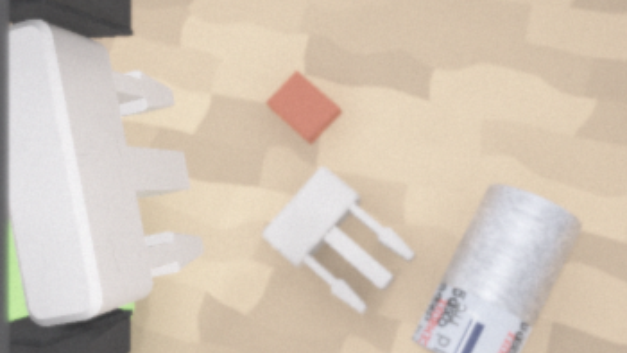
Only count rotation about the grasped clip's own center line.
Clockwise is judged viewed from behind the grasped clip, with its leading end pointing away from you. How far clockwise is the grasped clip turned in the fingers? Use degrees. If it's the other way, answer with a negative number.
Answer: -12

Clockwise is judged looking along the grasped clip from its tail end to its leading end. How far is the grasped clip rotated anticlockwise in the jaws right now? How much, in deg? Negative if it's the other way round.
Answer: 12
